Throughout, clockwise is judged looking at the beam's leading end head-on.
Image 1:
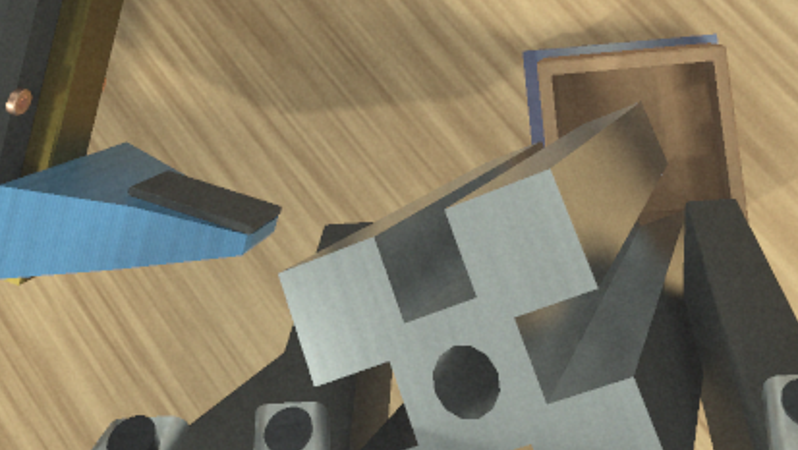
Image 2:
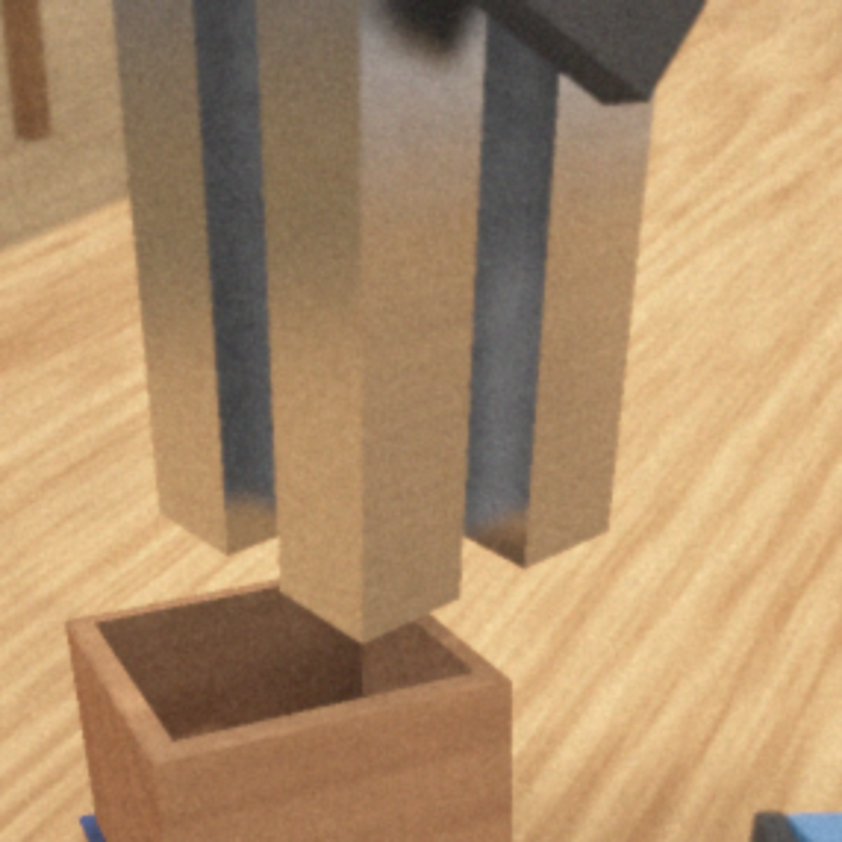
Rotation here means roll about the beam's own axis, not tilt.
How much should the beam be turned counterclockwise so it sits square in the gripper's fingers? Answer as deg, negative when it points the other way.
18
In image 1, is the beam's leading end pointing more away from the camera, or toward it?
Away
